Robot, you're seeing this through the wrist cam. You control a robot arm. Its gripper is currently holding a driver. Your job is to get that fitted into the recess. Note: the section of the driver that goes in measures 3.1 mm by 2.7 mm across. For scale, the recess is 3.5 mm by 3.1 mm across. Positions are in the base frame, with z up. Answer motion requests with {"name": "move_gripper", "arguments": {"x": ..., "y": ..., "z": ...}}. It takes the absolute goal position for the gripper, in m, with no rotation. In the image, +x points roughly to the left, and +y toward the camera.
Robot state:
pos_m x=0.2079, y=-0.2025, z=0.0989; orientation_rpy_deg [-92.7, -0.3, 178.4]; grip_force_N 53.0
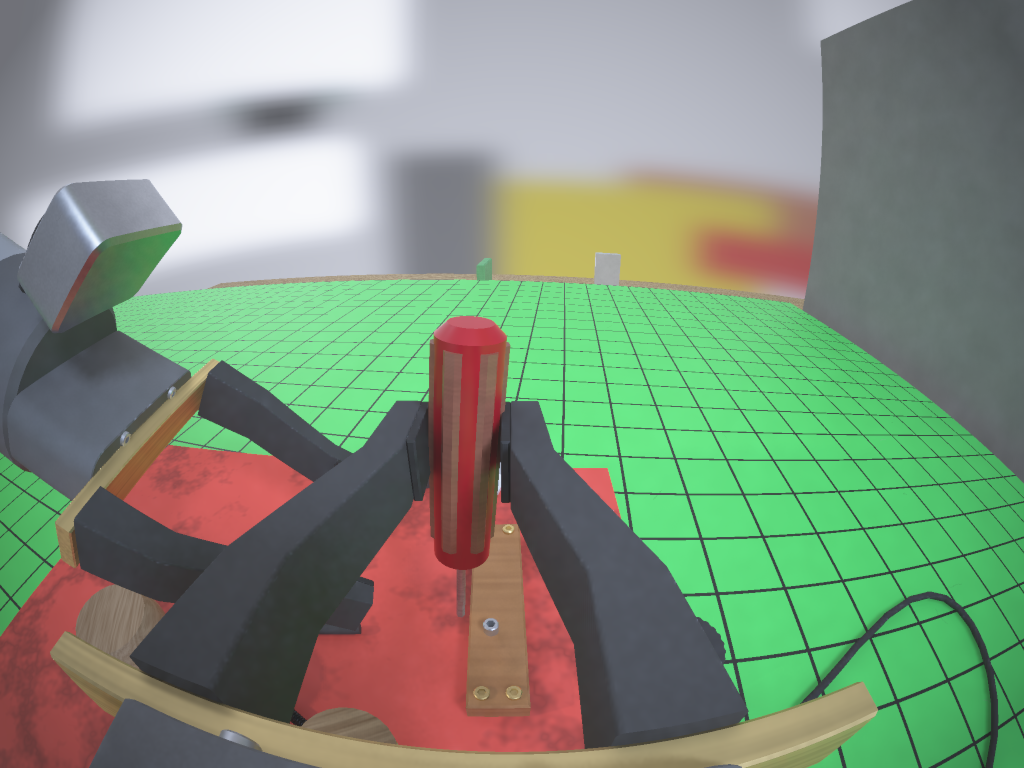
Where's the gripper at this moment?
x=0.2079, y=-0.2025, z=0.0989

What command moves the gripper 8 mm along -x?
{"name": "move_gripper", "arguments": {"x": 0.1999, "y": -0.2025, "z": 0.0989}}
